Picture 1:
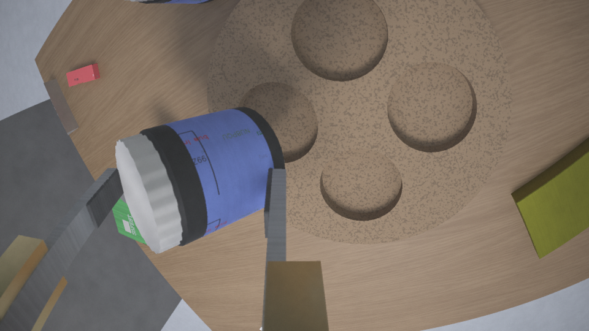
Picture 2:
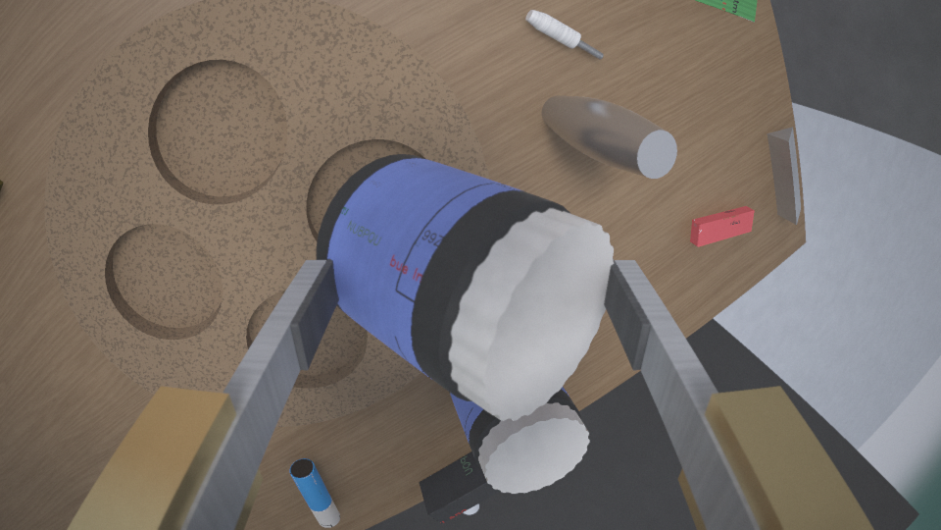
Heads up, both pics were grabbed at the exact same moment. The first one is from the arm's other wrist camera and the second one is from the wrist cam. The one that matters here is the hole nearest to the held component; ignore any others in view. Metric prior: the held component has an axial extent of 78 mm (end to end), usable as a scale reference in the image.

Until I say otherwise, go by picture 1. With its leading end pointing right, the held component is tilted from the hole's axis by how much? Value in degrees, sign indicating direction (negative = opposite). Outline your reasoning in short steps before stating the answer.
Leading end at (251, 156)
50 mm back along its center line: (181, 181)
If it were straight, that would be at (215, 198)
The difference has a component of 40.3 px left
At about 1.63 px/mm, that's 40.3 / 1.63 = 24.7 mm
Its rear end leans asin(24.7 / 50) = 30° that way, so its leading end points right
Answer: 30
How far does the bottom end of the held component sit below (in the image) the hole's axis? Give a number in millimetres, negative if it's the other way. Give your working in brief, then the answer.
Leading end at (251, 156), hole at (275, 124)
Gap along the axis ≈ 47.7 mm
Pushed straight in, it lands at (275, 131)
Its miss has a component of 6.7 px down in the image
Scale that way ≈ 1.23 px/mm
Offset = 6.7 / 1.23 = 5.4 mm
Answer: 5.4
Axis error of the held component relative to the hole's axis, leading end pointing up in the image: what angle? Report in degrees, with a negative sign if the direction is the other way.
-3
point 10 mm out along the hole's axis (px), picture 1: (271, 128)
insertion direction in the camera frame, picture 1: [0.25, -0.44, 0.86]
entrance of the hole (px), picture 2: (375, 207)
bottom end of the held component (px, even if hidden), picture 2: (387, 237)
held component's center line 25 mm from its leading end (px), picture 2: (431, 260)
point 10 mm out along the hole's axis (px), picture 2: (378, 215)
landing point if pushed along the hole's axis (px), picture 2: (375, 197)
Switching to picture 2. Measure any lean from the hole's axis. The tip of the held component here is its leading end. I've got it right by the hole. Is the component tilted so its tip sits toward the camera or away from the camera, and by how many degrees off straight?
Tip toward the camera, 9°
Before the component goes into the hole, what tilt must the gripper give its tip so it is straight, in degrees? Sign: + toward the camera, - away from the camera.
-9°
